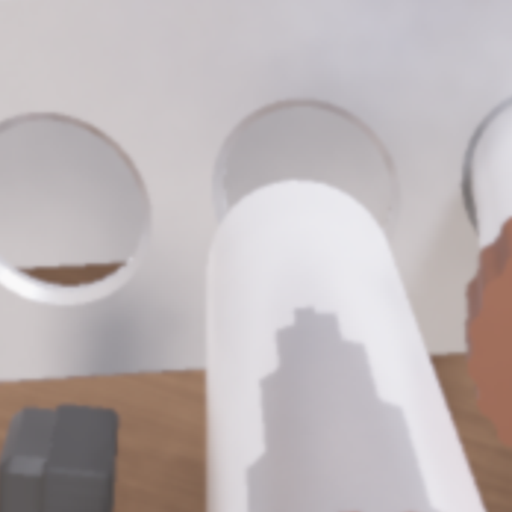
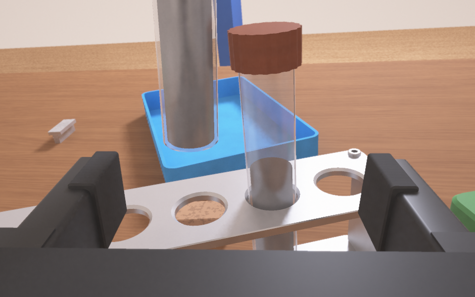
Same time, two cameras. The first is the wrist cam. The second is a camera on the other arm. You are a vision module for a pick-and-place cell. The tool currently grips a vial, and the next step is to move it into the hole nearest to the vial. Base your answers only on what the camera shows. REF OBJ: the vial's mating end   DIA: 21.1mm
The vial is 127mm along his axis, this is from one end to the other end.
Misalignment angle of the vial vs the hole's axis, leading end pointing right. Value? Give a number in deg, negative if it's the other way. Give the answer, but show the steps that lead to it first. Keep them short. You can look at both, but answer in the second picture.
Leading end at (191, 142)
30 mm back along its center line: (187, 64)
If it were straight, that would be at (179, 65)
The difference has a component of 8.2 px right
At about 2.85 px/mm, that's 8.2 / 2.85 = 2.9 mm
Its back end leans asin(2.9 / 30) = 6° that way, so its leading end points left
Answer: -6
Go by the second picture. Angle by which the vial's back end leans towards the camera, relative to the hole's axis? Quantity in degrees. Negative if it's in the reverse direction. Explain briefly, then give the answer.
Leading end at (191, 142)
30 mm back along its center line: (187, 64)
If it were straight, that would be at (179, 65)
The difference has a component of 0.8 px farther from the camera
At about 0.67 px/mm, that's 0.8 / 0.67 = 1.2 mm
Its back end leans asin(1.2 / 30) = 2° that way, so its leading end points closer to the camera
Answer: -2
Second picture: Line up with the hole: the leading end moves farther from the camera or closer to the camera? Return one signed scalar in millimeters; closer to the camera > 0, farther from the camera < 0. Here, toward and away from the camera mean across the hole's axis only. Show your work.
The second picture: leading end at (191, 142), hole at (199, 207)
The first picture: leading end at (301, 273), hole at (307, 196)
Let g be the gap along the axis, d the offset away from the second picture's camera, and s the offset to the right in the second picture
s ≈ 0.7 mm
In the second picture it looks 25.2 mm out along the axis: 0.82 g + 0.57 d = 25.2
In the first picture it looks 8.5 mm out along the axis: 0.24 g - 0.93 d - 0.27 s = 8.5
Solving: g = 31.6 mm, d = -1.2 mm
Answer: -1.2
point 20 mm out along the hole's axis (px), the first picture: (299, 237)
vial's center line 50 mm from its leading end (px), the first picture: (324, 403)
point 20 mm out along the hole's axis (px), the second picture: (193, 167)
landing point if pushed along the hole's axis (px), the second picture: (201, 208)
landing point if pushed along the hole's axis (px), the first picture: (313, 204)
